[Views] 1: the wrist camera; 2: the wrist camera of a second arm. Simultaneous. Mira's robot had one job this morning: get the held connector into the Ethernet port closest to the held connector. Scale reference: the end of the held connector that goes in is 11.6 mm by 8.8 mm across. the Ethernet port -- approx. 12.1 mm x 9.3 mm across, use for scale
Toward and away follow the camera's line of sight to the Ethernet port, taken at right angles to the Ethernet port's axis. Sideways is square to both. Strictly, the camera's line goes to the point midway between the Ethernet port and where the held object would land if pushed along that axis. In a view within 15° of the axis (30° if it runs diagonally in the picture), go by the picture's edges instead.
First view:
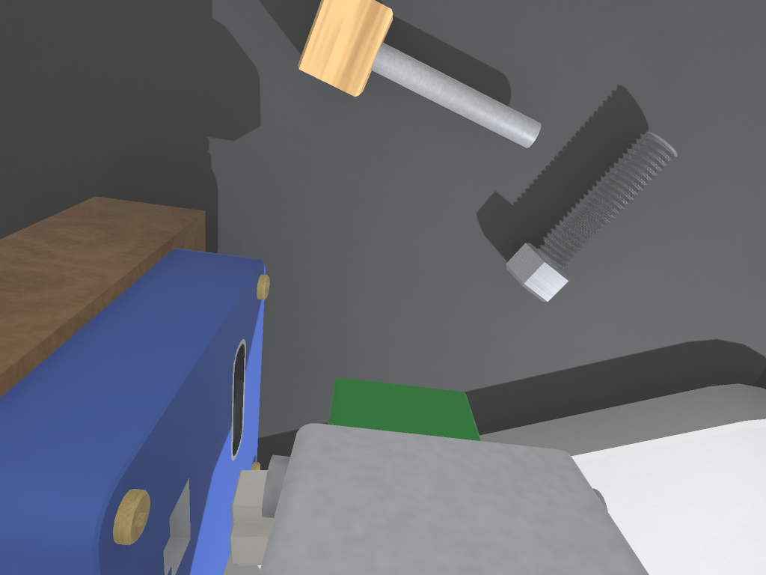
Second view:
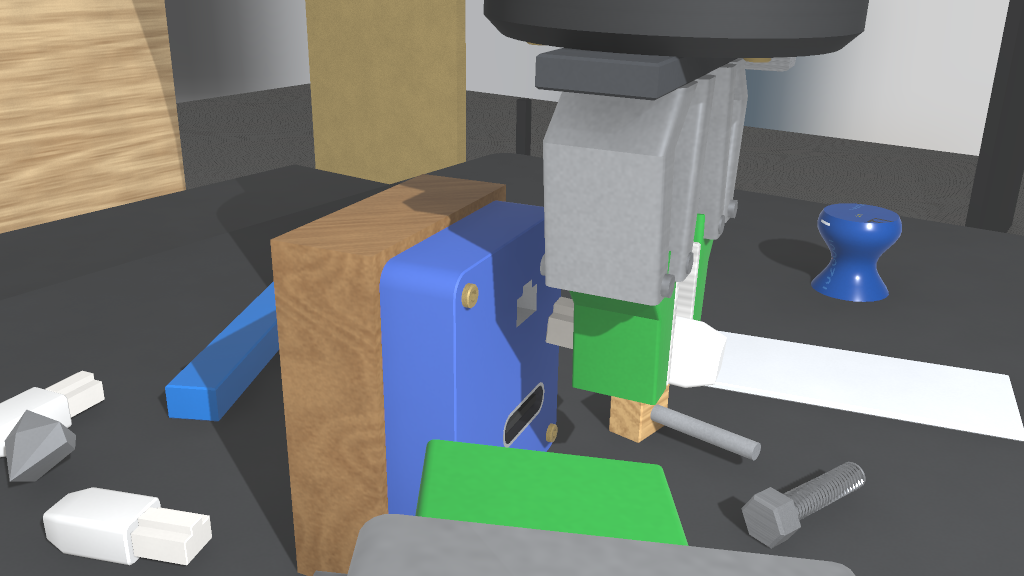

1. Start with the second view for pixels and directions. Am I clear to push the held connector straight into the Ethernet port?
Not yet. Swing the held connector's rear end 3° up in the image and 5° toward the camera, pivoting on its tip. Move the held connector 2.5 mm up in the image and 1.3 mm toward the camera. Then guide it straight in.
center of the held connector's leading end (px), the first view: x=237, y=517
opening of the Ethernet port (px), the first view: x=180, y=529
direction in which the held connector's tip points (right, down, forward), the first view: [-1.00, -0.04, -0.09]
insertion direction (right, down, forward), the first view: [-0.99, -0.13, -0.04]
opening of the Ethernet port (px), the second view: x=526, y=305
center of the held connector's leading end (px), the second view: x=554, y=320
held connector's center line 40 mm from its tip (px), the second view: x=720, y=360
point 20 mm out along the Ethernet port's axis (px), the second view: x=605, y=319
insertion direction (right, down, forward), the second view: [-0.91, -0.16, 0.38]
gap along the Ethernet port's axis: 7.1 mm
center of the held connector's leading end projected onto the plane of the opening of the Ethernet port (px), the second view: x=527, y=315
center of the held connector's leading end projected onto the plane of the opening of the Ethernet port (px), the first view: x=188, y=512
